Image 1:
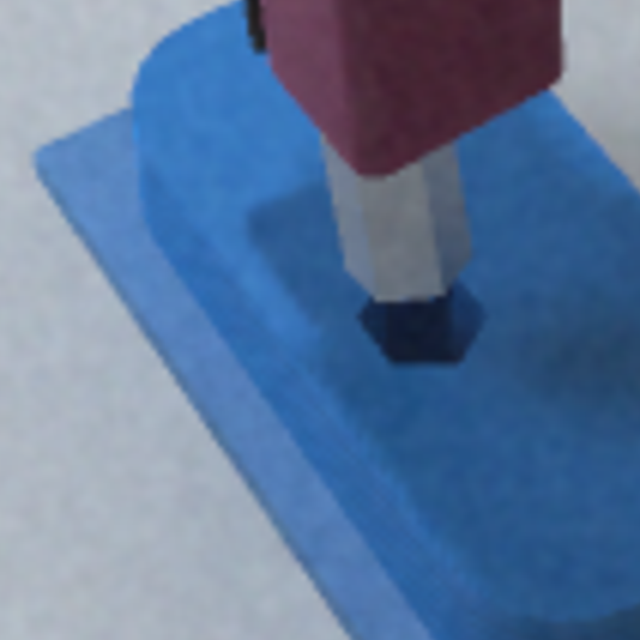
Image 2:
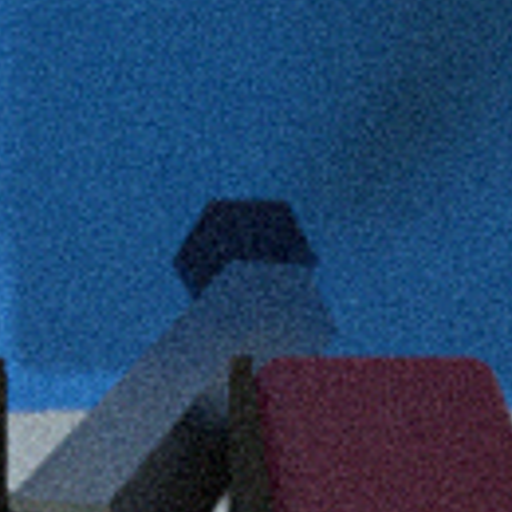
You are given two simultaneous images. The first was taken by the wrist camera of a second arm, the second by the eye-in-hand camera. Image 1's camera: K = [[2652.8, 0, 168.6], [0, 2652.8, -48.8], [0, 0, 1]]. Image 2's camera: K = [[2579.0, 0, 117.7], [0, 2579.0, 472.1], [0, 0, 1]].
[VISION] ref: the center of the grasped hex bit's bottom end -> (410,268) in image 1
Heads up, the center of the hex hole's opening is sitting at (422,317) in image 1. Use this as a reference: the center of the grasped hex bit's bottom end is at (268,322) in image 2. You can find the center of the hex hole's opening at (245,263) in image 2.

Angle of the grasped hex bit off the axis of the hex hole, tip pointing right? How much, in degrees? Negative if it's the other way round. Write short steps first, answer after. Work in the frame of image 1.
Tip at (410,268)
10 mm back along its center line: (390,157)
If it were straight, that would be at (412,182)
The difference has a component of 22.4 px left
At about 14.75 px/mm, that's 22.4 / 14.75 = 1.5 mm
Its back end leans asin(1.5 / 10) = 9° that way, so its tip points right
Final answer: 9
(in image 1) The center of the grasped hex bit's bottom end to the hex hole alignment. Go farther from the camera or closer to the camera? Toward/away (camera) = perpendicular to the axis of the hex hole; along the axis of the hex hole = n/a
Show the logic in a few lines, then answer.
Image 1: tip at (410,268), hex hole at (422,317)
Image 2: tip at (268,322), hex hole at (245,263)
Let g be the gap along the axis, d the offset away from image 1's camera, and s the offset to the right in image 1
s ≈ -0.9 mm
In image 1 it looks 3.3 mm out along the axis: 0.57 g + 0.82 d = 3.3
In image 2 it looks 3.9 mm out along the axis: 0.25 g - 0.77 d - 0.59 s = 3.9
Solving: g = 8.2 mm, d = -1.7 mm
Final answer: Farther
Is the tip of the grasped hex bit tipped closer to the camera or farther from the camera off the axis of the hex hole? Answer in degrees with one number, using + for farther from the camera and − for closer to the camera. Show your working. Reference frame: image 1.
If it were straight, the grasped hex bit would be seen about 36° from end-on
It's seen about 50° from end-on
Its back end leans 50 - 36 = 14° farther from the camera, so its tip points closer to the camera
Final answer: -14
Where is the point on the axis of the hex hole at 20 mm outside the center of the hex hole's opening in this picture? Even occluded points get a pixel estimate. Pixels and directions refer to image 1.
(426,147)
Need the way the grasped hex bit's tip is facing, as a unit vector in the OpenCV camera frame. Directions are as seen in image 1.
[0.19, 0.83, 0.53]
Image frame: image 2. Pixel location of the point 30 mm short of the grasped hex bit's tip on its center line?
(150,468)
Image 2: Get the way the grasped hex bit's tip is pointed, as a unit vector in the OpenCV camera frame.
[0.25, -0.30, 0.92]
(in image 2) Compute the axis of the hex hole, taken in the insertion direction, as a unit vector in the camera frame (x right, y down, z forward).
[-0.03, -0.32, 0.95]
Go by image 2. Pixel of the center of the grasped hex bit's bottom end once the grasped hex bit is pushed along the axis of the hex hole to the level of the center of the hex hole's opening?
(257,288)
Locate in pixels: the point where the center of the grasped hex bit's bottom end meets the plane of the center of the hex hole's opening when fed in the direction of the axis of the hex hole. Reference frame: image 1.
(409,335)
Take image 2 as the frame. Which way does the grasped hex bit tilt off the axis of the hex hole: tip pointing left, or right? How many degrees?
Right, 16 degrees
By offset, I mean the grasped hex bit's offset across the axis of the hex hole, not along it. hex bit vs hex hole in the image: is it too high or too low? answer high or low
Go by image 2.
low
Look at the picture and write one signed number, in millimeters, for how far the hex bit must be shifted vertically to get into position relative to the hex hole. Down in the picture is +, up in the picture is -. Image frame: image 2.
-1.7 mm
